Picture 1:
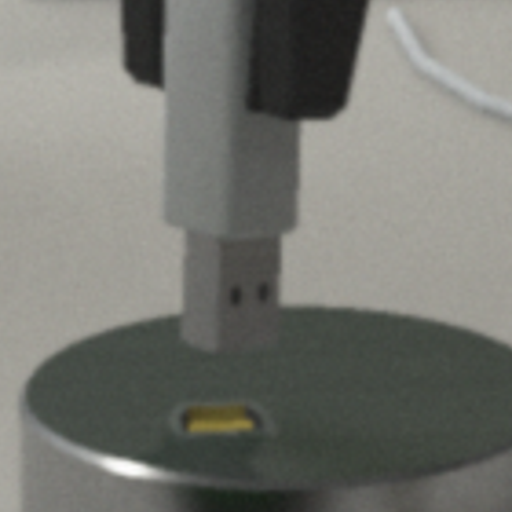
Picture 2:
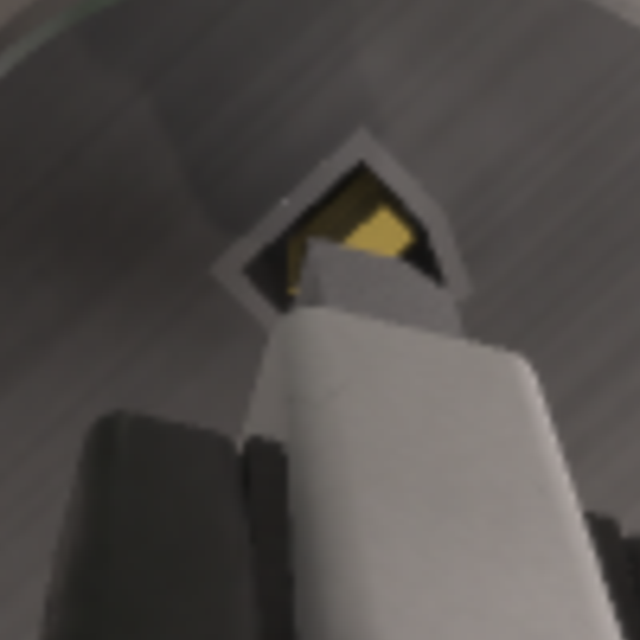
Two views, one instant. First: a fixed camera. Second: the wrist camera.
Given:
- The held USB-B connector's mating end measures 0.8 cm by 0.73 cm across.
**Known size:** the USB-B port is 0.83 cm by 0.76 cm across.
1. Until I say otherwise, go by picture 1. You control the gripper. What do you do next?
Swing the held USB-B connector's back end 2° left and 7° closer to the camera, pivoting on its tip. Turn it 32° clockwise, as seen from its back end. Shift the held USB-B connector 1.1 mm closer to the camera. Then slide it straight in.
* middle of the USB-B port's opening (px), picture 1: (220, 418)
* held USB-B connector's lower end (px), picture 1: (225, 343)
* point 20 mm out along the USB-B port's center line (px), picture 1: (219, 231)
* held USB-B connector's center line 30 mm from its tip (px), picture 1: (234, 51)
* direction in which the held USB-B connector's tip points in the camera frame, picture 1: [-0.01, 0.97, 0.25]
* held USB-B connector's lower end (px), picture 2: (362, 330)
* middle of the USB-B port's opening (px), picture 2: (352, 268)
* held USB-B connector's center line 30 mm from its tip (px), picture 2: (419, 599)
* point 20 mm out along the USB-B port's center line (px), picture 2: (365, 371)
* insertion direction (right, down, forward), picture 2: [0.02, -0.31, 0.95]
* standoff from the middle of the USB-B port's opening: 7.8 mm
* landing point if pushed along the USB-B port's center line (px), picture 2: (357, 292)
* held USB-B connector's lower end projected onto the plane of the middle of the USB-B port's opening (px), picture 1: (225, 414)

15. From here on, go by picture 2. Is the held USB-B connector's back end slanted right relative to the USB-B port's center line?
yes

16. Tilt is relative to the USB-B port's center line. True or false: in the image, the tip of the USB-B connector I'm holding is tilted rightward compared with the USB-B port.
False
